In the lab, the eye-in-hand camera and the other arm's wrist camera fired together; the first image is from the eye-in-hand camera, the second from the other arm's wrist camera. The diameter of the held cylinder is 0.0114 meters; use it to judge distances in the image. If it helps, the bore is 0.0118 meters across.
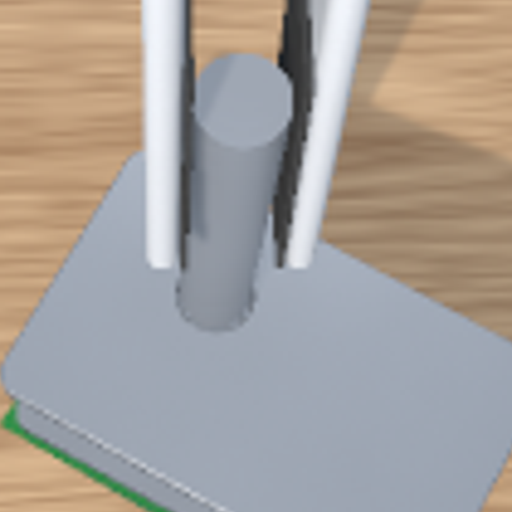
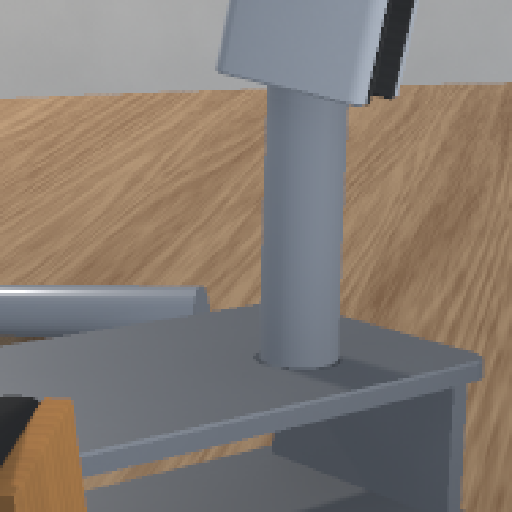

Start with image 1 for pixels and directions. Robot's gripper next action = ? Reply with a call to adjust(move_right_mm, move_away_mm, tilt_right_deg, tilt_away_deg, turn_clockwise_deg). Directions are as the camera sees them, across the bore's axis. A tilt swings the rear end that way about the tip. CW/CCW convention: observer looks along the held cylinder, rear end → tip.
adjust(0.0, -0.2, 0, 0, 0)
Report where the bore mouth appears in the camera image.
(215, 295)
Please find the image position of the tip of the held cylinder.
(215, 293)
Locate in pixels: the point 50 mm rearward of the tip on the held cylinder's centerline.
(233, 163)
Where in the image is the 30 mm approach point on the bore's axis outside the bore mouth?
(224, 225)
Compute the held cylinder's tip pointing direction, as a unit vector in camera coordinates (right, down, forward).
[-0.03, 0.20, 0.98]
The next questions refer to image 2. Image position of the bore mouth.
(297, 358)
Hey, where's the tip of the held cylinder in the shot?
(299, 357)
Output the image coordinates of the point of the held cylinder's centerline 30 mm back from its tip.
(305, 148)
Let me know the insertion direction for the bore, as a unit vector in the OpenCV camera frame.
[-0.06, 0.99, 0.16]
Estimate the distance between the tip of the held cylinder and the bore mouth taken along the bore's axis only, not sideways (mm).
0.2 mm
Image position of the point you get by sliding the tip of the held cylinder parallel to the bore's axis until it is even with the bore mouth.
(299, 358)
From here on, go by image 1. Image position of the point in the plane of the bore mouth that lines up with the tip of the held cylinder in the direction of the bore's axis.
(215, 294)
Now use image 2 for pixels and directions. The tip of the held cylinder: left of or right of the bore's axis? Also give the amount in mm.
right, 0.2 mm
